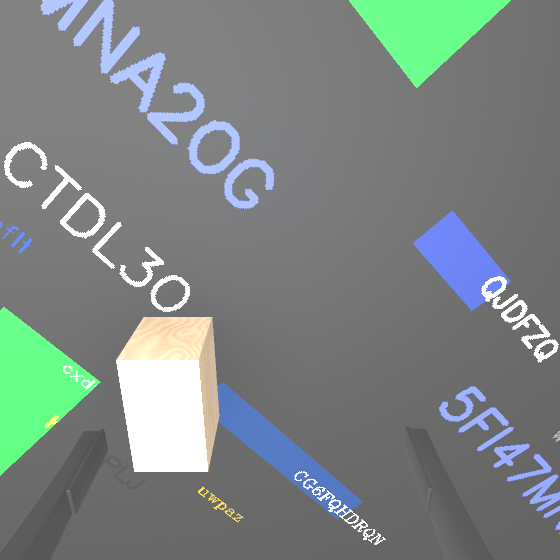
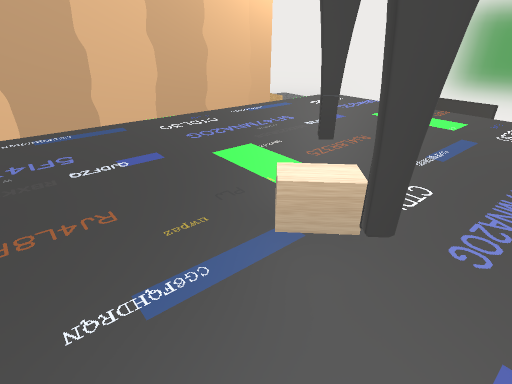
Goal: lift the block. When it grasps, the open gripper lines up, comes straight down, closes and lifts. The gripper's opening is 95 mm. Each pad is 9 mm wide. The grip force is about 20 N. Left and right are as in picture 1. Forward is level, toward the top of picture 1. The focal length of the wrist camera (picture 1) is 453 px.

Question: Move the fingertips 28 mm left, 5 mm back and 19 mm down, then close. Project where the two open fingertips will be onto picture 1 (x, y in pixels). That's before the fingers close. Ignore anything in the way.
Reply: (49, 413) and (310, 411)

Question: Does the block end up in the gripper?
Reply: Yes

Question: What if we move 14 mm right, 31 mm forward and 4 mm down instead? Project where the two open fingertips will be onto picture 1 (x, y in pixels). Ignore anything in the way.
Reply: (142, 347) and (457, 344)

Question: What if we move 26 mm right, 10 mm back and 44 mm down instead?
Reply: (210, 386) and (438, 384)

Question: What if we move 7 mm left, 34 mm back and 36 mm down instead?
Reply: (133, 444) and (358, 443)

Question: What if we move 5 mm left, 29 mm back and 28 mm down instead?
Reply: (128, 448) and (366, 446)

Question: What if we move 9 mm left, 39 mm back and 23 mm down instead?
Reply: (118, 477) and (357, 475)

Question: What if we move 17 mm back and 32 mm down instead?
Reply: (141, 417) and (379, 416)
